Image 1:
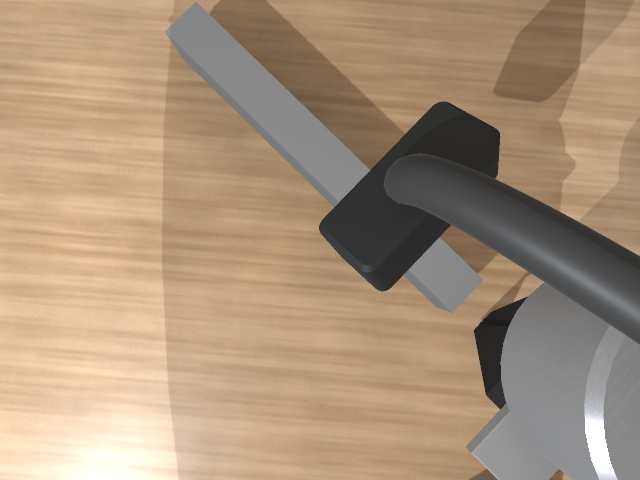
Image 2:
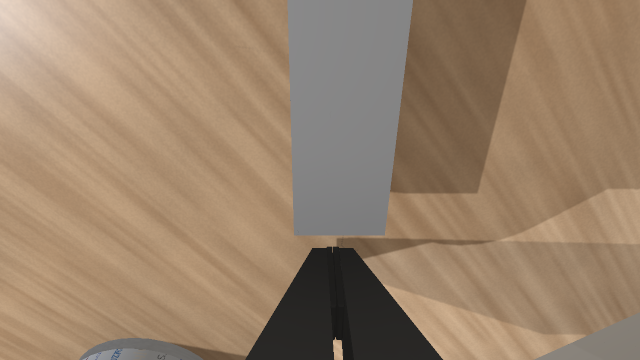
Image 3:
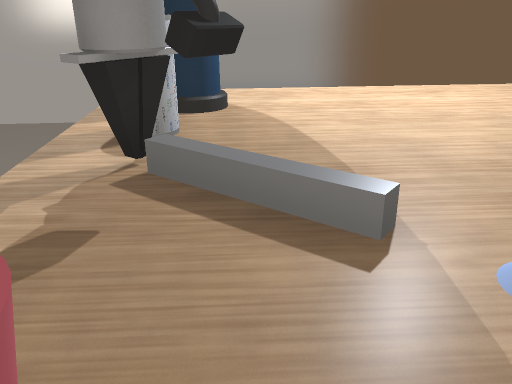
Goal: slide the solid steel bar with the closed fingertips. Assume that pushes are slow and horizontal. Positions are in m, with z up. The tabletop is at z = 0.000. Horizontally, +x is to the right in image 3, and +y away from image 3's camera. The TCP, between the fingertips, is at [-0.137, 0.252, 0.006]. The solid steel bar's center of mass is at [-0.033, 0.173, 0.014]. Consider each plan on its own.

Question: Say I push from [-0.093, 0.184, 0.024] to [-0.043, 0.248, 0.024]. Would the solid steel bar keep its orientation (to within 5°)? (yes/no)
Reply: no

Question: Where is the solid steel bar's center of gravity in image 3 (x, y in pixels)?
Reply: [252, 177]

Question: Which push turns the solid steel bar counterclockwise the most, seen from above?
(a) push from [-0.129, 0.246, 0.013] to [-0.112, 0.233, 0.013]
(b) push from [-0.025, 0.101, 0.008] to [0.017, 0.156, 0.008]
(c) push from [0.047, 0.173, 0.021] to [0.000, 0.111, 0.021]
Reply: (b)

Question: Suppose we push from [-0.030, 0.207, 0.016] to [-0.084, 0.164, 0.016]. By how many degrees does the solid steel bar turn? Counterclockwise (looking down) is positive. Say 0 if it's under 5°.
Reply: 30

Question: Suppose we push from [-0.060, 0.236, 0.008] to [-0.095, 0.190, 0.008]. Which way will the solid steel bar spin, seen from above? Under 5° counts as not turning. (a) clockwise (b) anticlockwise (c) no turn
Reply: b

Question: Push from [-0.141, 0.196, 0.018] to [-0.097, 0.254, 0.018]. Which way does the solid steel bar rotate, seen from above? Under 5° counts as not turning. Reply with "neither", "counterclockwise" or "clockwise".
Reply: clockwise

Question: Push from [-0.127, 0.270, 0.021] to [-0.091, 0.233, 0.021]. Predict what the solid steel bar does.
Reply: It slides along with almost no turn.

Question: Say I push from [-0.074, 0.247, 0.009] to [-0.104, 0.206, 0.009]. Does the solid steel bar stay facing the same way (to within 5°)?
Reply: No

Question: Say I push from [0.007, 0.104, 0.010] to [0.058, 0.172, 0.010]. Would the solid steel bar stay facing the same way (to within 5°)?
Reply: No

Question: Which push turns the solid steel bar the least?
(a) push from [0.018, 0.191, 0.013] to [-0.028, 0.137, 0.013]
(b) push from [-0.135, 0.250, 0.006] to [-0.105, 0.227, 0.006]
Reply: (b)
